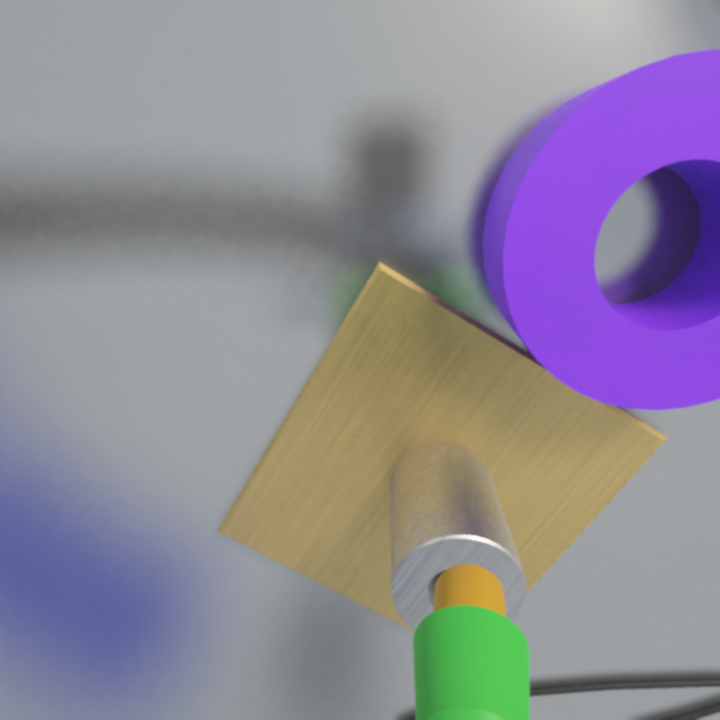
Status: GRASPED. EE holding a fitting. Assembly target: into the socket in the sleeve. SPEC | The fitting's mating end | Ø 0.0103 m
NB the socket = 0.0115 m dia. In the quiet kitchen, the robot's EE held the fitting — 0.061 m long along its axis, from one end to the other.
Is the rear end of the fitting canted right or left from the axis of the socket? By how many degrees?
Left, 7.5°

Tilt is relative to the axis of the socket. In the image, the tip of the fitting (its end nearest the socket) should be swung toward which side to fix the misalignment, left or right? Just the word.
left

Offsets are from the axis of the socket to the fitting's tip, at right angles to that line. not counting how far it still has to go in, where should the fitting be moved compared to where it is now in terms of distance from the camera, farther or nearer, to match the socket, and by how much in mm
farther, 12.0 mm

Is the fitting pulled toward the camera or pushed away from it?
pulled
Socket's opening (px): (458, 592)
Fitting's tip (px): (469, 589)
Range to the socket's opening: 10.7 cm
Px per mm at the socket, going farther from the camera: 4.4
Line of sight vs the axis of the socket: 43.0°
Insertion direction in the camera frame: [0.05, -0.33, 0.94]
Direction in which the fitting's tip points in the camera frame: [0.18, -0.35, 0.92]
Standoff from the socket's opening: 12.6 mm
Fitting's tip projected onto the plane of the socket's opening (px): (458, 537)
